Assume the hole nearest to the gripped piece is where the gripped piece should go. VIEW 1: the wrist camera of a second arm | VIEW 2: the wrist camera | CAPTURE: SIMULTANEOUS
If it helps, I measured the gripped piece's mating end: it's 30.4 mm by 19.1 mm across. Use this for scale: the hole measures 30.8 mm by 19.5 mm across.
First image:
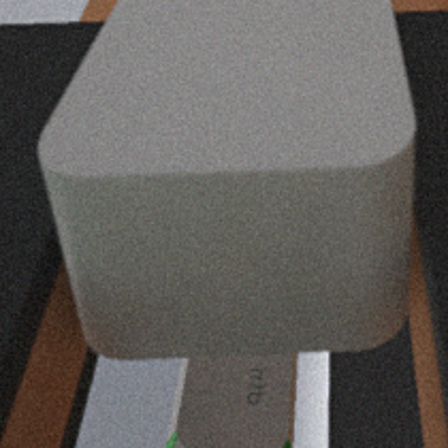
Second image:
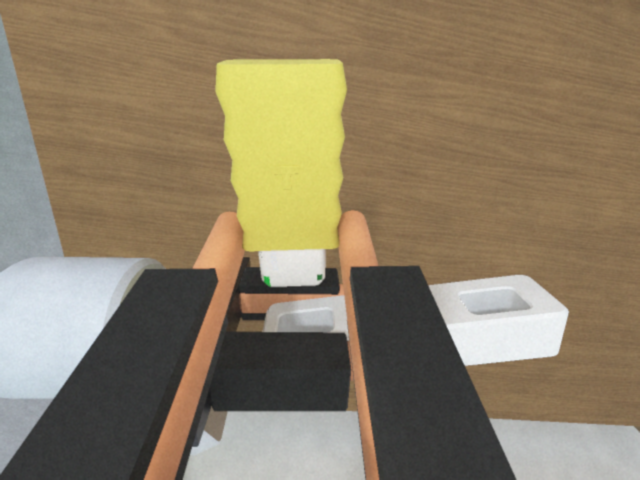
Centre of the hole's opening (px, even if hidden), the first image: (242, 202)
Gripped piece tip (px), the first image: (241, 356)
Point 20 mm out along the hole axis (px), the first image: (251, 300)
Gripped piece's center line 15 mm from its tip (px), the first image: (235, 403)
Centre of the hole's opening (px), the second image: (305, 321)
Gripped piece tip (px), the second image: (294, 274)
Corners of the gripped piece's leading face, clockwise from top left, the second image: (269, 265), (319, 263), (321, 285), (266, 286)
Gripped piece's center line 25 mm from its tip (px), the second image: (291, 232)
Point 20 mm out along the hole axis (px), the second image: (299, 291)
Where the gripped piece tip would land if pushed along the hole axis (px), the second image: (303, 324)
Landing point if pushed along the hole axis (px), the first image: (224, 207)

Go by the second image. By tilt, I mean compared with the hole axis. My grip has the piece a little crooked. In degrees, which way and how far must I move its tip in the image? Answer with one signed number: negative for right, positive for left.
-6°

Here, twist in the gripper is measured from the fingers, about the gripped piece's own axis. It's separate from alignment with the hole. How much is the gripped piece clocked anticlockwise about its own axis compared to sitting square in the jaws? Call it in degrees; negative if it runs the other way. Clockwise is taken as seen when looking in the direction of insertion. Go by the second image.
2

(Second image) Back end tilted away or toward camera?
toward

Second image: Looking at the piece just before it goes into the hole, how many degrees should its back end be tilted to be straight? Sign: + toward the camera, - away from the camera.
-10°

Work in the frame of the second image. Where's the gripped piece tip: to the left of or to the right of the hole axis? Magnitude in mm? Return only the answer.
1.1 mm left

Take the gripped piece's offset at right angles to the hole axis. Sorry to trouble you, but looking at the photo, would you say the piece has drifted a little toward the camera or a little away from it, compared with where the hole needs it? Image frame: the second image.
toward

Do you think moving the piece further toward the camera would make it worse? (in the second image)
Yes

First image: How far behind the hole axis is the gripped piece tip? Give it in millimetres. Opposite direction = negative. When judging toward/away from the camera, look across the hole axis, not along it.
-0.3

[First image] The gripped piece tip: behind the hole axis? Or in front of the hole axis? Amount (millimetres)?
0.3 mm in front
